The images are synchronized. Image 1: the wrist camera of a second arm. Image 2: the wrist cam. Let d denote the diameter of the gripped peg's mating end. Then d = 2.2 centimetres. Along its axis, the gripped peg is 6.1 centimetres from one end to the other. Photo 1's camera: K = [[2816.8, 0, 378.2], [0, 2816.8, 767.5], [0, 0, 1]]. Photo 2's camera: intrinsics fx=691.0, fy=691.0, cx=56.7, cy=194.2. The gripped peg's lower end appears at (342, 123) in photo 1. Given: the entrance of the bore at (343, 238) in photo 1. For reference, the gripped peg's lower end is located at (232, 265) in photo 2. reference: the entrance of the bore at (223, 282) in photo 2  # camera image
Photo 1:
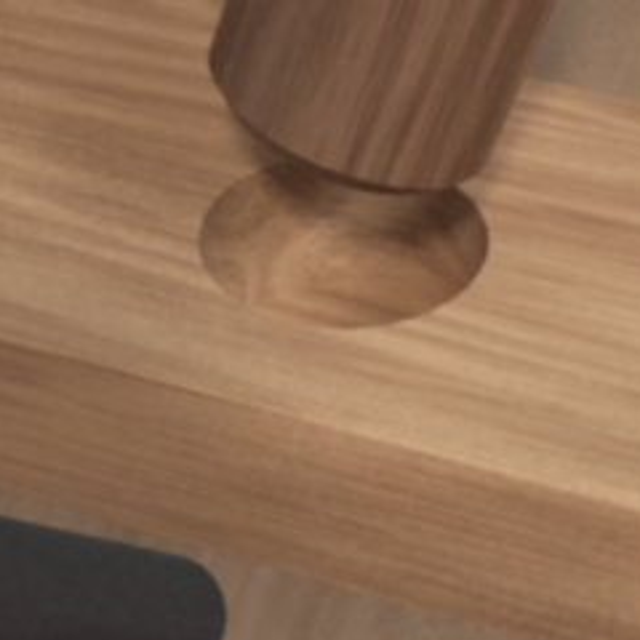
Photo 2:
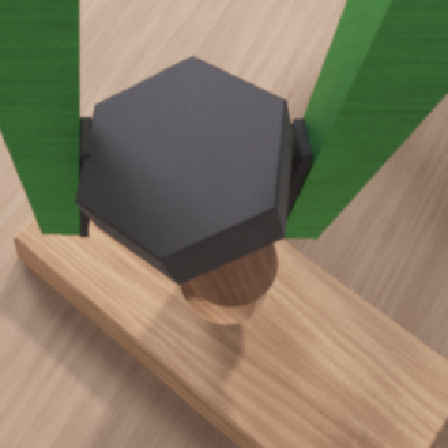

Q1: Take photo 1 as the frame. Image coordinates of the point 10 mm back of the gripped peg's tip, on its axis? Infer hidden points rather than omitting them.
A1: (388, 4)
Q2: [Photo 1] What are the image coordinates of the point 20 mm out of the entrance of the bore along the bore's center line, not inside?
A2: (342, 8)
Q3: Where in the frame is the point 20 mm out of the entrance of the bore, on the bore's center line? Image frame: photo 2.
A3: (238, 257)
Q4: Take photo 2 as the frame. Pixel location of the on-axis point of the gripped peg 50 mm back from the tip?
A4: (190, 179)
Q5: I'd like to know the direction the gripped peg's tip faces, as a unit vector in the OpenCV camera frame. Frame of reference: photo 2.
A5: [0.37, 0.41, 0.84]
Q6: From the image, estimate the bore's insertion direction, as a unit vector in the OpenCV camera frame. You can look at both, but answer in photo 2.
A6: [0.03, 0.41, 0.91]
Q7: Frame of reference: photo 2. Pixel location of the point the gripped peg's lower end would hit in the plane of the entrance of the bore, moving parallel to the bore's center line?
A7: (224, 279)
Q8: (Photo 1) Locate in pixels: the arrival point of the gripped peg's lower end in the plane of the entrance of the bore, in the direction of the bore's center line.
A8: (343, 245)
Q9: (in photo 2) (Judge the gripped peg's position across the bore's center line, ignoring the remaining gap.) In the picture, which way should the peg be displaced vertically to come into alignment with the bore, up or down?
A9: Down
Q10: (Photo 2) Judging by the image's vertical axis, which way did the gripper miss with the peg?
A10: Up
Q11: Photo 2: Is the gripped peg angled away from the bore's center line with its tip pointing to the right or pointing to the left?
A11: Right
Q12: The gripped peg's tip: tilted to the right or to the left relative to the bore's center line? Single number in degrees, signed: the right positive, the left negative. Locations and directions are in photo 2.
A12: 20
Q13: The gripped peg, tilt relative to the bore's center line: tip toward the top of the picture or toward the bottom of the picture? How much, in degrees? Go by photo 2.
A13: Down, 2°
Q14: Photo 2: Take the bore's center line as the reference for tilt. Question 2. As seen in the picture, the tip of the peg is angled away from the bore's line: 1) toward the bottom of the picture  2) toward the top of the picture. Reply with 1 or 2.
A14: 1
